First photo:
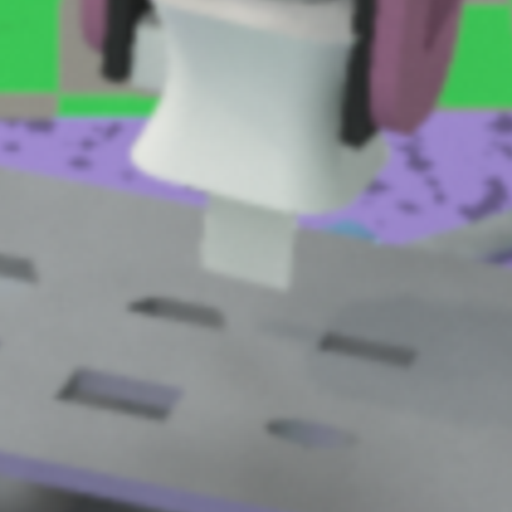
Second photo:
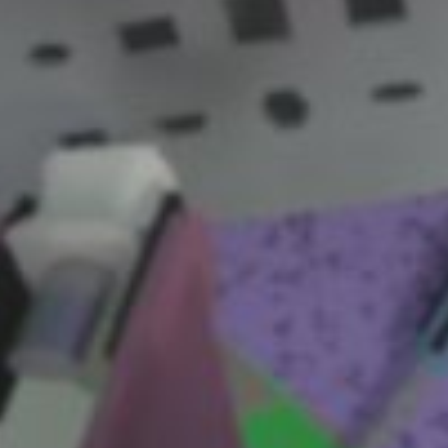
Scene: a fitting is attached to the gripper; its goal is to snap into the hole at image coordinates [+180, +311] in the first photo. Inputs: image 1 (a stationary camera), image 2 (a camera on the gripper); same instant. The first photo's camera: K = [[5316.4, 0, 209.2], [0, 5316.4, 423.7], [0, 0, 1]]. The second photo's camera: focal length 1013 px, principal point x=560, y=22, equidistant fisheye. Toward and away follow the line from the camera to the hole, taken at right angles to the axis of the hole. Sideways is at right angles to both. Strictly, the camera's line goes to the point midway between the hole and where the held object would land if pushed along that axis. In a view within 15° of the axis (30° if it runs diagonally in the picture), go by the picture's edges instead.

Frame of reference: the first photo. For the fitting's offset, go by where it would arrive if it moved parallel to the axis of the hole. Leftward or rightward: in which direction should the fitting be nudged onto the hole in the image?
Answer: Leftward
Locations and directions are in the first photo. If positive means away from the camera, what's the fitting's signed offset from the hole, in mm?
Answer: -1.5 mm
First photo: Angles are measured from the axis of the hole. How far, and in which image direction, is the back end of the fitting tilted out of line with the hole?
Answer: 2° to the right
